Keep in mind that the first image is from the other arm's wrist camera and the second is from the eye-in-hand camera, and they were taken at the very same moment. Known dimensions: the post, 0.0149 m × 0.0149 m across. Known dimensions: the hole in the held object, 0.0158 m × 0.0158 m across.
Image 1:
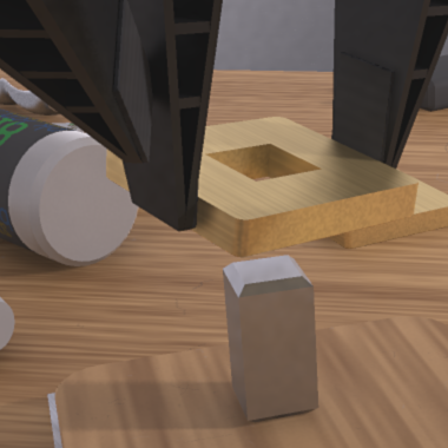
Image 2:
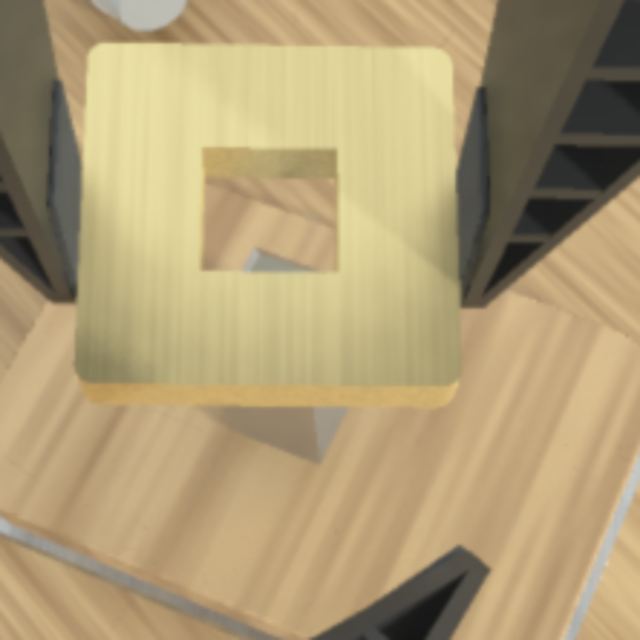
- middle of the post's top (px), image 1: (266,269)
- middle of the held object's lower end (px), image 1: (260,196)
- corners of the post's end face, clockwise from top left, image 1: (232,262), (287,255), (302,275), (244,284)
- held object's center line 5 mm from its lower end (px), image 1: (262,171)
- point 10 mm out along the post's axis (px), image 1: (263,221)
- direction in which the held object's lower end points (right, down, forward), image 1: [-0.12, 0.88, 0.45]
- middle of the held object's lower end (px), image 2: (269,237)
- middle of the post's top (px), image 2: (280,303)
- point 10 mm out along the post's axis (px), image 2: (274,262)
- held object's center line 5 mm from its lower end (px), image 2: (269,217)
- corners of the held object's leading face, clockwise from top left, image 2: (95,75), (444,81), (454,408), (80,405)
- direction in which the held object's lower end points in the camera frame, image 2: [-0.03, 0.27, 0.96]
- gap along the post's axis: 15 mm
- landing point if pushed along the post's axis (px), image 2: (279,302)
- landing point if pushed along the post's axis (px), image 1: (265,269)
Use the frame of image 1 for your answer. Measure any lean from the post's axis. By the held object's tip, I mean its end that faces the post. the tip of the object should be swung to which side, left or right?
right
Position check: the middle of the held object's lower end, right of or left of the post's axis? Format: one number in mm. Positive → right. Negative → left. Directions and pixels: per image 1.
0
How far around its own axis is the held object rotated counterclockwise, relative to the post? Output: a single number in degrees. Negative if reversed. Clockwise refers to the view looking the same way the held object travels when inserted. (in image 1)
24.6
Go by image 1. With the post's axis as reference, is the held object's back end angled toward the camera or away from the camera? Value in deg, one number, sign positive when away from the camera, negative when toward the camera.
-2.0
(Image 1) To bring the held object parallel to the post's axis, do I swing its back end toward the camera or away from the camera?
away
